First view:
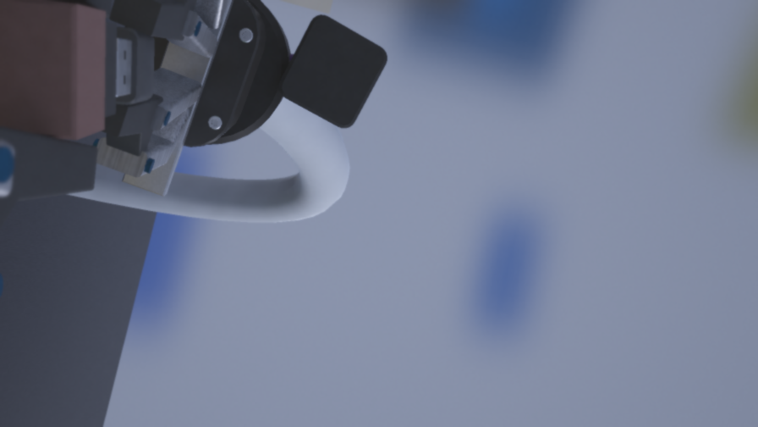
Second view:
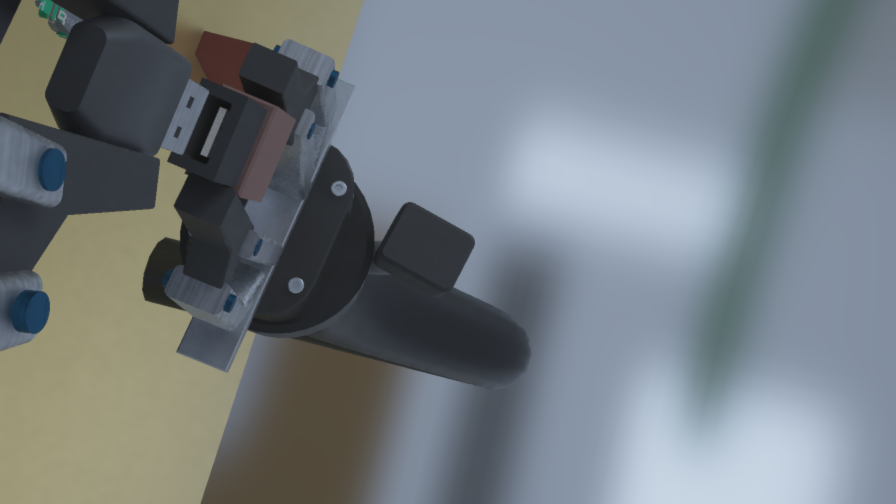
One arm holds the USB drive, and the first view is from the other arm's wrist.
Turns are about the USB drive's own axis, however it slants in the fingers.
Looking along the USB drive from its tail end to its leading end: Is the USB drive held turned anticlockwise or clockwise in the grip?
clockwise
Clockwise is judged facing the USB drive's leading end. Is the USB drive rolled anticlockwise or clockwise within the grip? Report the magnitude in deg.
16.3° anticlockwise
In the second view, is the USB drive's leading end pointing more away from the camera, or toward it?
away
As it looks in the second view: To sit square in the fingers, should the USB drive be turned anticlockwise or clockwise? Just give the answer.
anticlockwise
